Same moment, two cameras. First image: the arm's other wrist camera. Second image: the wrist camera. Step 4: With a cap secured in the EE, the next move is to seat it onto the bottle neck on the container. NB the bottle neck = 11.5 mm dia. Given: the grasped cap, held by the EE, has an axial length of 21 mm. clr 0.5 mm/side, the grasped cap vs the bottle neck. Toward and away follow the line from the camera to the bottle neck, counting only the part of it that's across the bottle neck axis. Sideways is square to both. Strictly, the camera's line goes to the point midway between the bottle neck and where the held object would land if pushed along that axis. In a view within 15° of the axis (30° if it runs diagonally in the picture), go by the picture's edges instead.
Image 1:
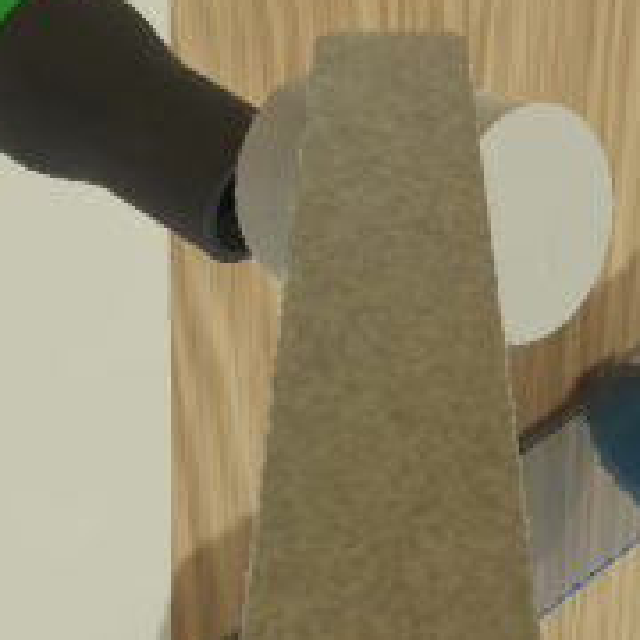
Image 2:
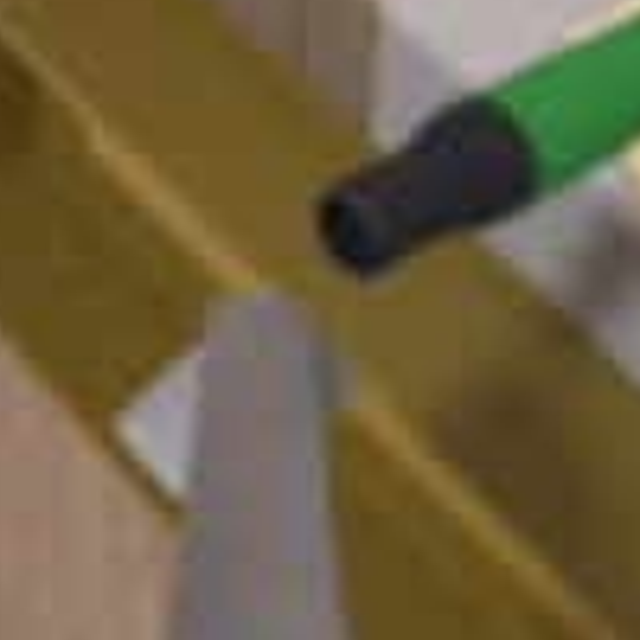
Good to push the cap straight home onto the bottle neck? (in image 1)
No. Swing the cap's rear end 12° down in the image and 17° farther from the camera, pivoting on its leading end. Shift the cap 3.6 mm down in the image and 8.7 mm farther from the camera. Then slide it straight on.
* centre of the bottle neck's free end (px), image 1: (259, 196)
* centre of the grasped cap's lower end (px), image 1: (318, 175)
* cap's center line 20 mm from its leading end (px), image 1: (522, 221)
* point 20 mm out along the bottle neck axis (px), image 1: (460, 321)
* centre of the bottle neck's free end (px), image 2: (345, 233)
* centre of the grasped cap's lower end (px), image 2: (302, 342)
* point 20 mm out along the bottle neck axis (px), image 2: (208, 308)
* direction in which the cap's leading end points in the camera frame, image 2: [0.69, -0.66, 0.30]
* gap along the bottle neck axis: 8.8 mm
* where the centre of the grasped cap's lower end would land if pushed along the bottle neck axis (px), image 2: (359, 309)
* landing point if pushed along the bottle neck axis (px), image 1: (229, 122)

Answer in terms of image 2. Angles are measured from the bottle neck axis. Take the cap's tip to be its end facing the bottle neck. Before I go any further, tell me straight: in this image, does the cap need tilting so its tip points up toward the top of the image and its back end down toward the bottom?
No

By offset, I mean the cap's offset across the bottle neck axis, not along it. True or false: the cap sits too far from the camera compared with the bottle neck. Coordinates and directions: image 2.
True

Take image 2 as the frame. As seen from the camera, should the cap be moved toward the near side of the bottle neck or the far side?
near
